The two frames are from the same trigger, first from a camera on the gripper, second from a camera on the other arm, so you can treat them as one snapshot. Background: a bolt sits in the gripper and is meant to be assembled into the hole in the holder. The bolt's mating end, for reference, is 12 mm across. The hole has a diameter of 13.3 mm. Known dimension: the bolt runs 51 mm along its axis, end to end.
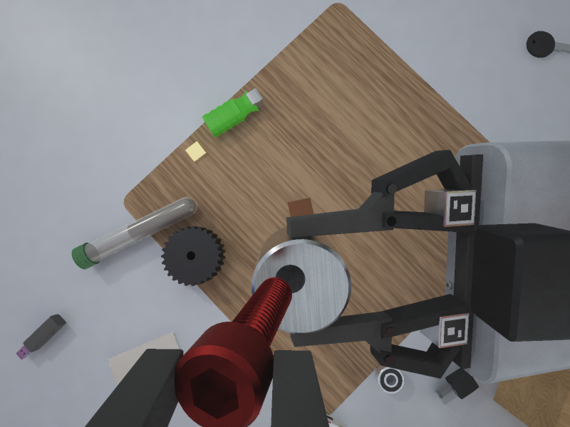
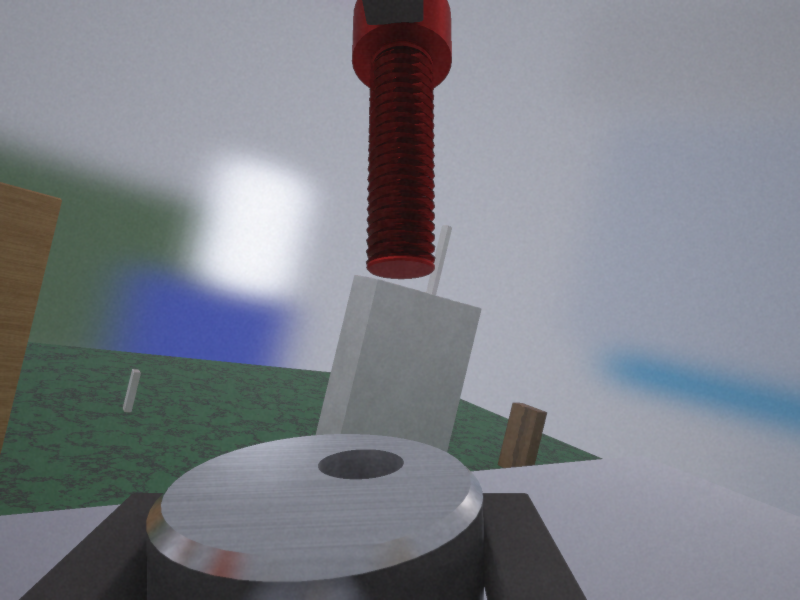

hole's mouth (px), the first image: (290, 279)
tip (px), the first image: (276, 292)
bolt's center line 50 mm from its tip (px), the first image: (216, 390)
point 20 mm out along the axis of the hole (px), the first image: (291, 297)
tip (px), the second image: (400, 270)
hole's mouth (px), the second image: (361, 462)
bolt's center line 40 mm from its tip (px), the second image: (401, 64)
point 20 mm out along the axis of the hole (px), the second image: (359, 334)
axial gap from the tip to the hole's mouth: 30.2 mm
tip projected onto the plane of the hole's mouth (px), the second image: (402, 451)
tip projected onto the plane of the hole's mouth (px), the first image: (277, 265)
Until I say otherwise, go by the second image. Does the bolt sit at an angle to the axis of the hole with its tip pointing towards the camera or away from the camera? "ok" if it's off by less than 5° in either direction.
towards
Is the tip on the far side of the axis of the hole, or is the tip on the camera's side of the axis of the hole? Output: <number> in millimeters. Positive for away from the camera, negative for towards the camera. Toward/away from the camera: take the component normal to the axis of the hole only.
5.0
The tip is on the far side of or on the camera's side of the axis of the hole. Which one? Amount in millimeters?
far side, 5.0 mm
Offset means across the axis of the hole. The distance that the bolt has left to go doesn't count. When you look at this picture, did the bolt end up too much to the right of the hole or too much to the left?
right
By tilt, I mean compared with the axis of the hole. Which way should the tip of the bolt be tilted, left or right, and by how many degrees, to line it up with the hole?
Right, 1.5 degrees
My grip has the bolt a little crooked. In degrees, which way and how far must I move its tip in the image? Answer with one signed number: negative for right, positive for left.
-1.5°
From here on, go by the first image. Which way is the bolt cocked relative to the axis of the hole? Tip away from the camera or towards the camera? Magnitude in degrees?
away, 0.6°
